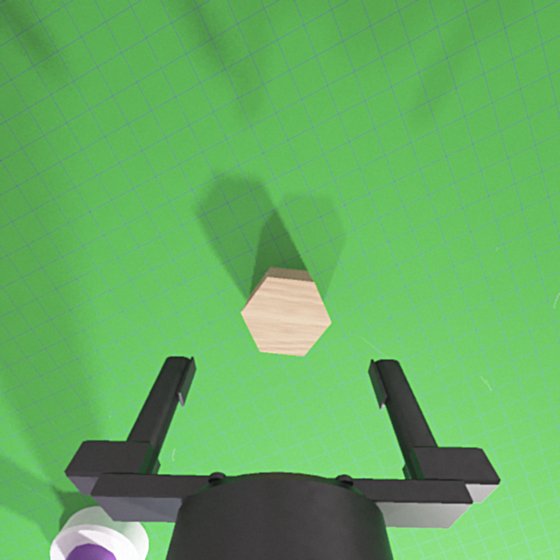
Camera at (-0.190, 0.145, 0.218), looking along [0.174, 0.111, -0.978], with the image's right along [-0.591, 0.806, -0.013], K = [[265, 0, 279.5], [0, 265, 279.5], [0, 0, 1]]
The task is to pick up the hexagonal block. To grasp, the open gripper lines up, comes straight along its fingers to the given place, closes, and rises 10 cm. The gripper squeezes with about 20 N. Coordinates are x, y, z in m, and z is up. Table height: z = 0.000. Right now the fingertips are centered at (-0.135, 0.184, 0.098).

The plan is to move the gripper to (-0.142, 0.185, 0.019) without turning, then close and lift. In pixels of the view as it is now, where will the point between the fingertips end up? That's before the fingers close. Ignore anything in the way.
(288, 306)

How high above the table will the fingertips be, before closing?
0.019 m

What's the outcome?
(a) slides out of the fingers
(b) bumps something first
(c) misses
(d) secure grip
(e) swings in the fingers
d

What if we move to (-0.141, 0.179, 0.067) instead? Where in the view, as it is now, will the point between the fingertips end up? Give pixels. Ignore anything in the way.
(281, 326)

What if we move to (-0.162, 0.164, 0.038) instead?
(282, 274)

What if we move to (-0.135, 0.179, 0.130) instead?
(269, 401)

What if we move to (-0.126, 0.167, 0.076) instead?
(248, 338)
